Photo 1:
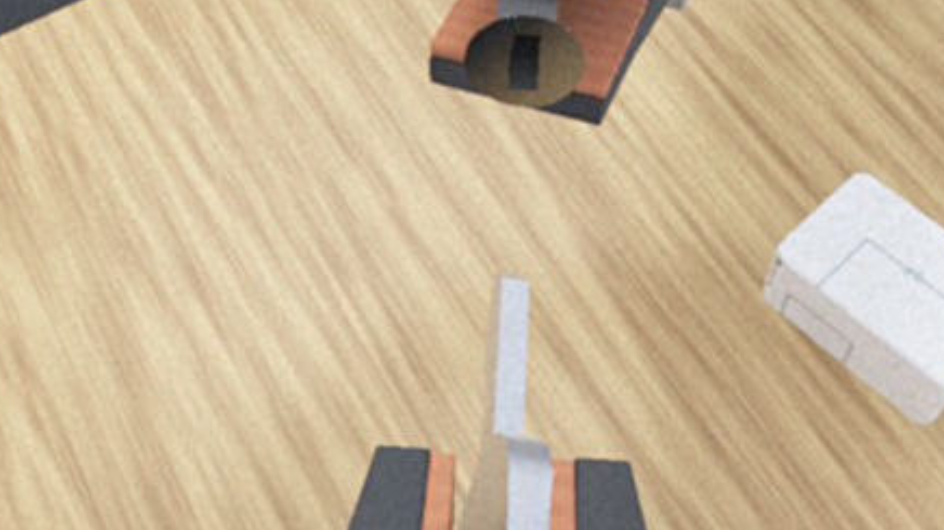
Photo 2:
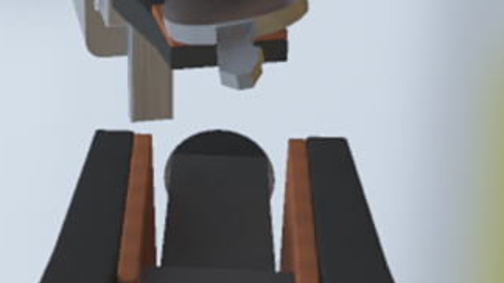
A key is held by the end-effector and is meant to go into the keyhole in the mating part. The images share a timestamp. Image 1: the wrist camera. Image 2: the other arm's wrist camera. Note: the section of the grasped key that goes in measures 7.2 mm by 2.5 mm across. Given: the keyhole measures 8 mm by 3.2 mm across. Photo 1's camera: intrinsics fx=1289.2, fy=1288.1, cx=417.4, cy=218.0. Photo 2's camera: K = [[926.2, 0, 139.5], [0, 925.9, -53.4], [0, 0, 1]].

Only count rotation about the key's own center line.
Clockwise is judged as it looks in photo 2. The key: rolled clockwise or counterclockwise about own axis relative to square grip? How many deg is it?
counterclockwise, 12°
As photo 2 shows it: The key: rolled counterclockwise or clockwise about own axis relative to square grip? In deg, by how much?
counterclockwise, 12°
